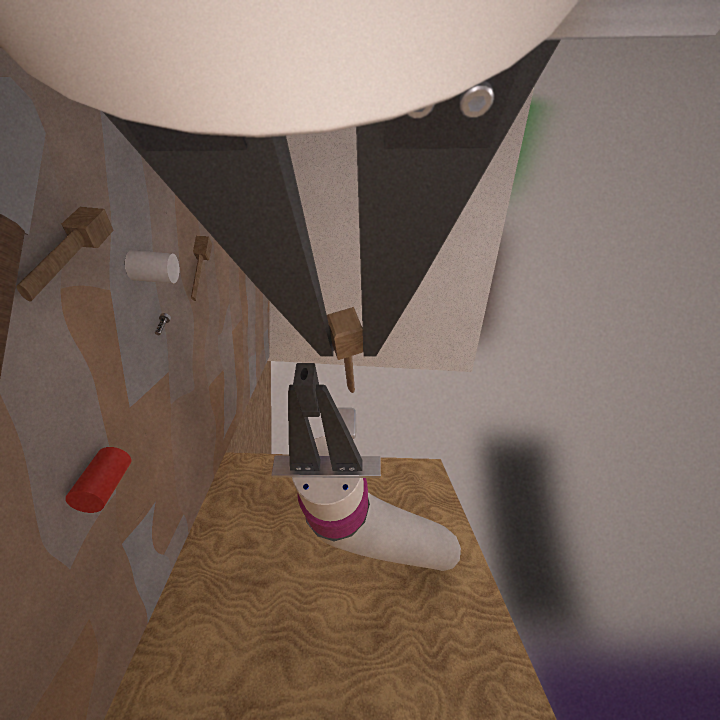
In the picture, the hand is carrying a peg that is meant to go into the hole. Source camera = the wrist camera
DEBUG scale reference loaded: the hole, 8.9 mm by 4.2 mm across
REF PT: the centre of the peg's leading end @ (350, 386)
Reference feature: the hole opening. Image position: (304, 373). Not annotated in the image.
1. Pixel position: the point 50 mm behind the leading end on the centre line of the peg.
(346, 339)
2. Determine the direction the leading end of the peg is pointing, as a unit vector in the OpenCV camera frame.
[0.02, 0.46, 0.89]
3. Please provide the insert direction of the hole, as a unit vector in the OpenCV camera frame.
[0.02, 0.61, 0.79]
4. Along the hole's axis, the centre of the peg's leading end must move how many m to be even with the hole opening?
0.006 m
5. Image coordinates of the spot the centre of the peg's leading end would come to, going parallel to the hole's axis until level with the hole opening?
(351, 391)
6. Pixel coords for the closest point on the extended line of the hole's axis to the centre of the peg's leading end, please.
(302, 368)
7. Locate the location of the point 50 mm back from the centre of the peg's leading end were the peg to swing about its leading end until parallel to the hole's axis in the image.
(345, 323)
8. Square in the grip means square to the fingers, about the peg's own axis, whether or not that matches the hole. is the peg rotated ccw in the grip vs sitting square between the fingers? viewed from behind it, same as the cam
yes
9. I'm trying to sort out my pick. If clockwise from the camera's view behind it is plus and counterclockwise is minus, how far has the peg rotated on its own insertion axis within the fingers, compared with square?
-20°
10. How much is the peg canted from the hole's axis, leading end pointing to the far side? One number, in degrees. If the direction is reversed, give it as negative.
10
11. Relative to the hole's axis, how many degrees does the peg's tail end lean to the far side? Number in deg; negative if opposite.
-10
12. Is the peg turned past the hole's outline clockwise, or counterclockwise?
counterclockwise
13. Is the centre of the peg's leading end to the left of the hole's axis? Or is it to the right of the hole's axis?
right
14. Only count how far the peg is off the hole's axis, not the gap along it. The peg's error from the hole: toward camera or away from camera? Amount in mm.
Toward camera, 18 mm.
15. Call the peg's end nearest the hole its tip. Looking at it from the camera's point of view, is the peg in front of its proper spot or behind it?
front
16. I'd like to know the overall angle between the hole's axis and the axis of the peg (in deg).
10 degrees
